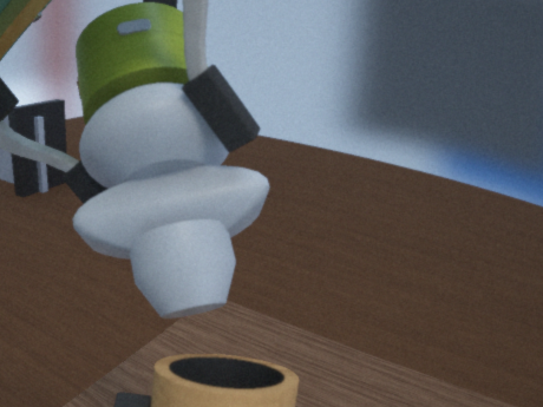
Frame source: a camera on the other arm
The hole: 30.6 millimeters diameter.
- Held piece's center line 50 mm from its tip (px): (160, 156)
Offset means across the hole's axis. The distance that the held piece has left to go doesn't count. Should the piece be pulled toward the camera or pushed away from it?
pulled
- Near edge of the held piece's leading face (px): (189, 307)
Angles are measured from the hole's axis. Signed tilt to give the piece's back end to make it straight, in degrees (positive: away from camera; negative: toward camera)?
-14°
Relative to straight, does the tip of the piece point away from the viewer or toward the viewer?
toward
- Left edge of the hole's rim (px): (168, 365)
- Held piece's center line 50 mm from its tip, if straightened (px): (208, 138)
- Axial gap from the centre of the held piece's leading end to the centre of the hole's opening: 13 mm
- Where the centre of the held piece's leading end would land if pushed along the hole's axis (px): (189, 355)
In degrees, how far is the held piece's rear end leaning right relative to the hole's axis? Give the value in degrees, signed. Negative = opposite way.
-18
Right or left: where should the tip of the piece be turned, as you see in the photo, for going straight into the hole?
left
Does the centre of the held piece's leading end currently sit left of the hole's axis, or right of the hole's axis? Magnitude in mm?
Left, 11 mm
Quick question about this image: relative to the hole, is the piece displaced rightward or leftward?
It's displaced leftward.
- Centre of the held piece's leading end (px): (193, 311)
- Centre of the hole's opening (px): (226, 371)
